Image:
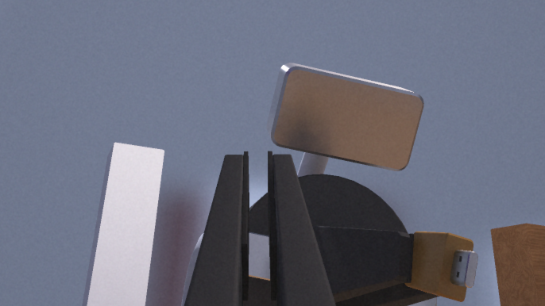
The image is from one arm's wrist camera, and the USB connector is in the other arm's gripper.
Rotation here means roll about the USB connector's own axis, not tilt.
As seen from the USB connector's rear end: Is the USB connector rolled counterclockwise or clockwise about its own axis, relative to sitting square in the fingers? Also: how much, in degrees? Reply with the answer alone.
5° counterclockwise
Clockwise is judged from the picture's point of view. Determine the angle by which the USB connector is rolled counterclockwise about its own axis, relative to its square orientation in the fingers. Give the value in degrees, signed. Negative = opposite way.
-5
